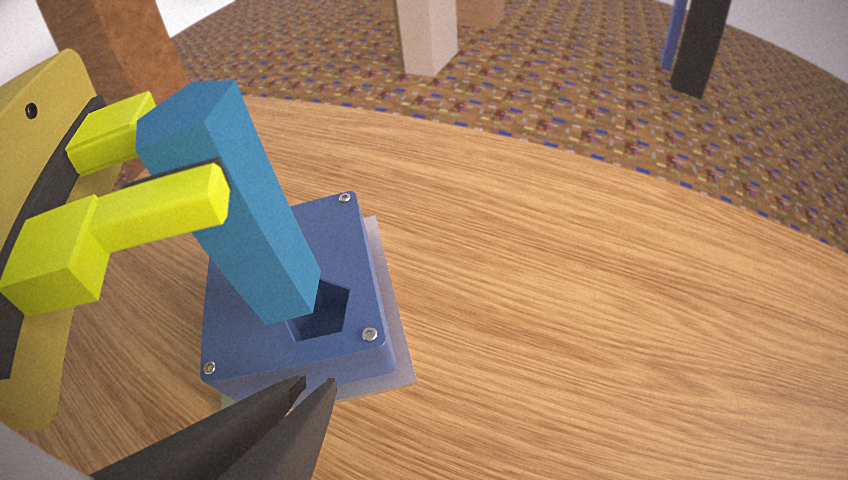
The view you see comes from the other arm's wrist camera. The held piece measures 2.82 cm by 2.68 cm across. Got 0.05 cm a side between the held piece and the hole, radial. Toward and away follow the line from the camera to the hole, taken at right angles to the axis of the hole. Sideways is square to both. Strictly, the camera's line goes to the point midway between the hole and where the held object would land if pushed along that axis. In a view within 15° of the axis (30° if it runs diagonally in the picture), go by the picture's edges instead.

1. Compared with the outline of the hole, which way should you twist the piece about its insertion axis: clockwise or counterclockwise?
Twist it clockwise.
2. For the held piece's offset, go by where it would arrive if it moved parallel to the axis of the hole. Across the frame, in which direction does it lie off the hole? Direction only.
left
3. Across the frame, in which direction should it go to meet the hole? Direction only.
right
